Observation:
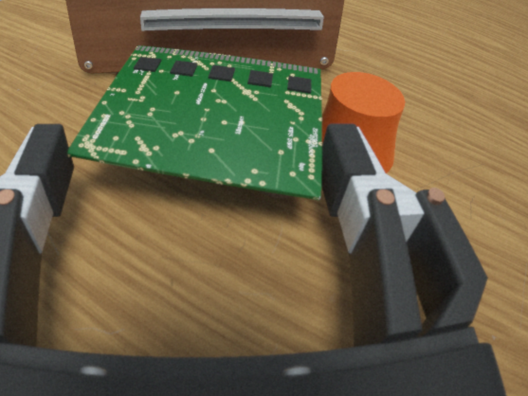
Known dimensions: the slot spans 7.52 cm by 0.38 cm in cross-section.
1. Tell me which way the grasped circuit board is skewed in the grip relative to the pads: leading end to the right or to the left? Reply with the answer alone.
right
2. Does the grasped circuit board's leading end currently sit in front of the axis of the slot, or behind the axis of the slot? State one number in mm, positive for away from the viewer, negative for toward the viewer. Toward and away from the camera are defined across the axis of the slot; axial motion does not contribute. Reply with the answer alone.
+5.8
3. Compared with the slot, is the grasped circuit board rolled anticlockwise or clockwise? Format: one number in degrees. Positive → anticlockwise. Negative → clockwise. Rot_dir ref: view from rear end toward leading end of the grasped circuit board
-1
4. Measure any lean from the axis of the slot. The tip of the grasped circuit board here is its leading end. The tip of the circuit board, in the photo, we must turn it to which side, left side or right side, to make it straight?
left
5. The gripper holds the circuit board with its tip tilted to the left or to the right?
The tip is tilted to the right.
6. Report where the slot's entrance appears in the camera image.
(233, 21)
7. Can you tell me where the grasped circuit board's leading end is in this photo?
(227, 56)
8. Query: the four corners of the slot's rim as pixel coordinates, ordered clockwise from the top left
(143, 19), (320, 19), (319, 27), (144, 27)
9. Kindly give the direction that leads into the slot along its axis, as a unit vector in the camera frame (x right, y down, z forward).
[0.00, -0.68, 0.73]
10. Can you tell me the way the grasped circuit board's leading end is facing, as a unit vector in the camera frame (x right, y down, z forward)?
[0.23, -0.68, 0.69]
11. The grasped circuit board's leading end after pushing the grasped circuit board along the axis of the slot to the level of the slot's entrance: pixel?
(224, 35)
